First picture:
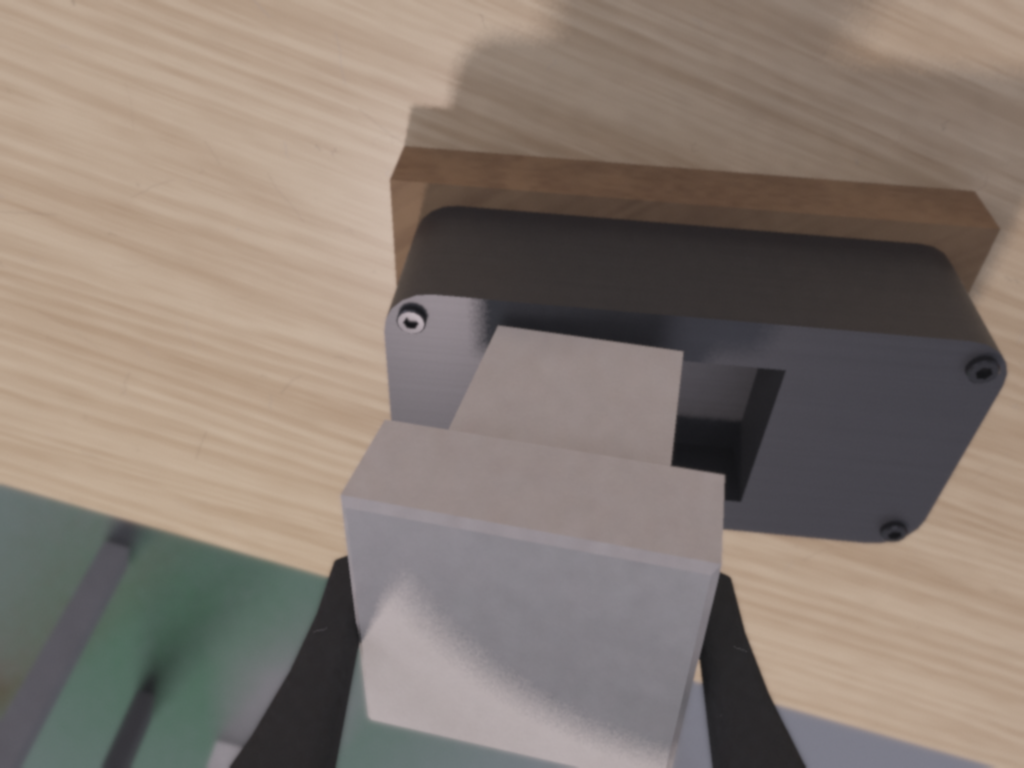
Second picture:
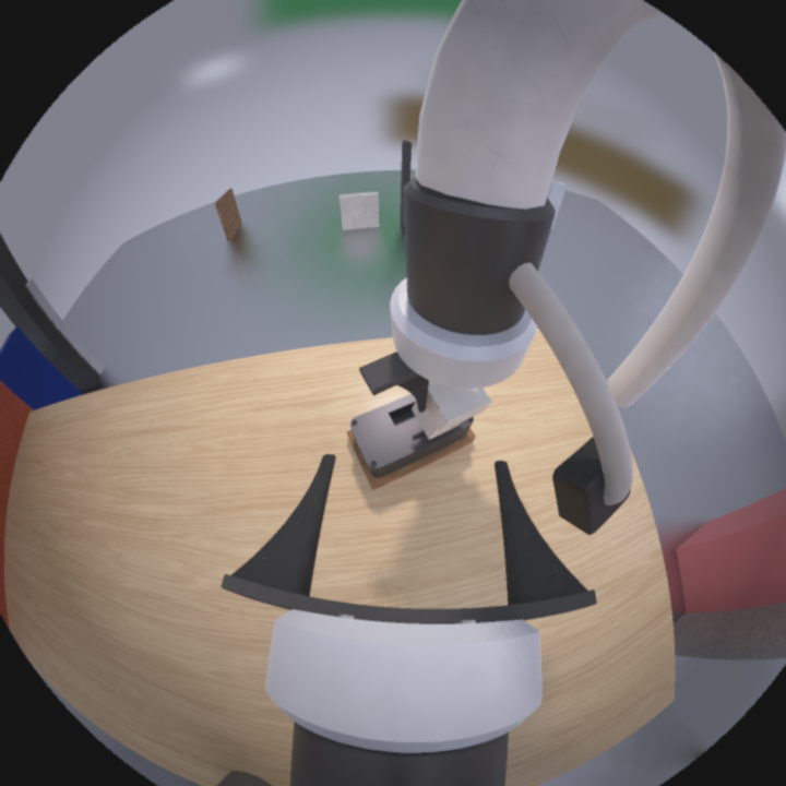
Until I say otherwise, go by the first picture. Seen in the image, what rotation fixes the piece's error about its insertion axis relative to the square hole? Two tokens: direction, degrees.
clockwise 2
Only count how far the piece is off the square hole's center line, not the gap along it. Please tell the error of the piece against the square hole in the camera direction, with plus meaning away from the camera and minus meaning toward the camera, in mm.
-11.1 mm
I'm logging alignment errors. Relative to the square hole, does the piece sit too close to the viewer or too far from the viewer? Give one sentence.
It sits too close to the viewer.
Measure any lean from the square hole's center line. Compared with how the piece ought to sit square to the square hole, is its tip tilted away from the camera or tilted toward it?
Away from the camera
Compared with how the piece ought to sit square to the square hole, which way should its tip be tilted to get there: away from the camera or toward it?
Toward it
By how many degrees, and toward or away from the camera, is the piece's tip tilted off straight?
8 degrees, away from the camera.
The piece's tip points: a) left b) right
b
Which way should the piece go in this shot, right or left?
It should go right.
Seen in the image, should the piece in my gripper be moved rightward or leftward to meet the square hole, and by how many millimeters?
Rightward, 16.3 mm
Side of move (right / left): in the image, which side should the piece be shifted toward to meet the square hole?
Right
